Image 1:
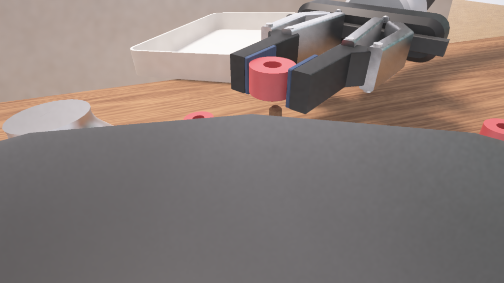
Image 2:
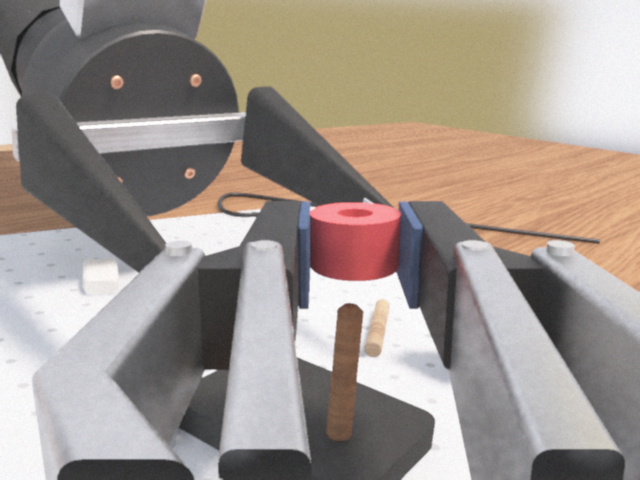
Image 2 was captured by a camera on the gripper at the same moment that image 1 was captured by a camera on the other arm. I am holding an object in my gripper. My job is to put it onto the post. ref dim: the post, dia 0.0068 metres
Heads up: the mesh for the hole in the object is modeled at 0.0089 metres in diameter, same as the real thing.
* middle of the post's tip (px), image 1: (275, 106)
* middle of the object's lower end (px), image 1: (271, 91)
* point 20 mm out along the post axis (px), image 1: (274, 69)
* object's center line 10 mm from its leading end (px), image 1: (272, 72)
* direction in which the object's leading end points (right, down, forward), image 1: [0.00, 0.83, 0.56]
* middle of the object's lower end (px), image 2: (354, 266)
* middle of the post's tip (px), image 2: (351, 305)
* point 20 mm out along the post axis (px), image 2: (358, 229)
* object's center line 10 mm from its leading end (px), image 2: (354, 228)
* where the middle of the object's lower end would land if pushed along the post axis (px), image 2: (351, 301)
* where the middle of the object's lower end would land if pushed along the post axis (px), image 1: (271, 108)
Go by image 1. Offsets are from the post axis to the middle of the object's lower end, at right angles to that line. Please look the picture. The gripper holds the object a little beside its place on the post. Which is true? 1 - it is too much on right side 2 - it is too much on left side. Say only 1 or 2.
2
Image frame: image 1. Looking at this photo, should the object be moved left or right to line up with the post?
It should be moved right.
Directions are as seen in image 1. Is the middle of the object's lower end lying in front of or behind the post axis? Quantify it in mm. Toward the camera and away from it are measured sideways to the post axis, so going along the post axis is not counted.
2.4 mm in front
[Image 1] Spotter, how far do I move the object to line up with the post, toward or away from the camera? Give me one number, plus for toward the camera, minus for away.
-2.4 mm
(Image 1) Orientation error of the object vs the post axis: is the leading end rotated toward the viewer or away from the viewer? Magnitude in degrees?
2.7° away
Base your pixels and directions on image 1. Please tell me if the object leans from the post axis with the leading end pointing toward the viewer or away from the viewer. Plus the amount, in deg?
2.7° away
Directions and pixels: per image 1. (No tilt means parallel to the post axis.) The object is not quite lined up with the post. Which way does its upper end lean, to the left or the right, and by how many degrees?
To the right, 3.3°
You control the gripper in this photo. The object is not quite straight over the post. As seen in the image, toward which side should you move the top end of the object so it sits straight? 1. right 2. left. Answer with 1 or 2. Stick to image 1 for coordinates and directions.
2
